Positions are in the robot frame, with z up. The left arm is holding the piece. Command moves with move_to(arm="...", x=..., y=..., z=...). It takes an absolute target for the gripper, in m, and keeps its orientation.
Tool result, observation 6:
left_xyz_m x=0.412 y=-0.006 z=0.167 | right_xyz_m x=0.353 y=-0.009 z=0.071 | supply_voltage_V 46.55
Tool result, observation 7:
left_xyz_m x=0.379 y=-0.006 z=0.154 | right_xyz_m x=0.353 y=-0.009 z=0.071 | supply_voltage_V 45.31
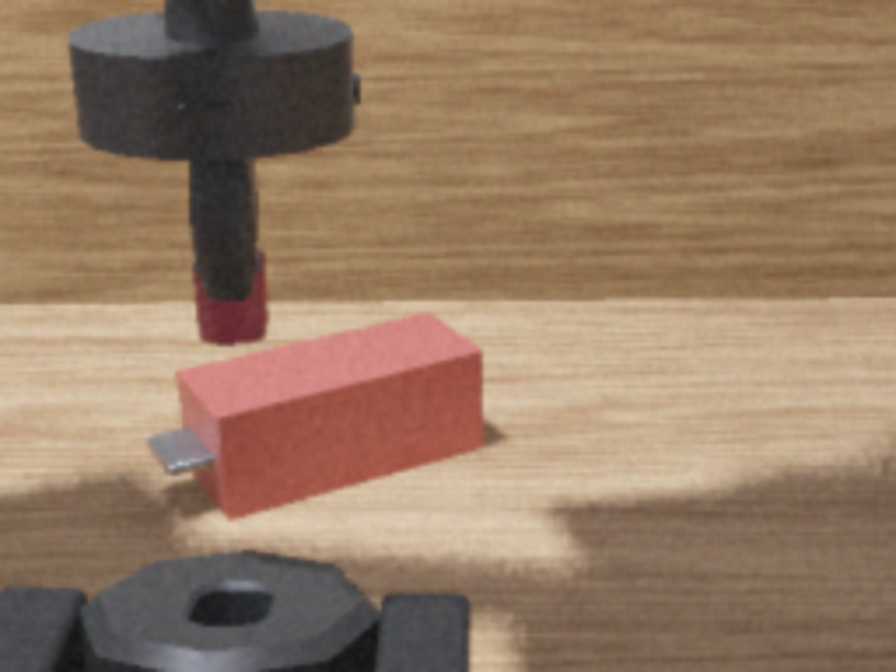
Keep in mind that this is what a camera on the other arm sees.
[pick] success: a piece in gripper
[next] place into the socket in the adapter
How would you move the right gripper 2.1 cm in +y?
move_to(arm="right", x=0.353, y=0.012, z=0.071)

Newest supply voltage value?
45.31 V
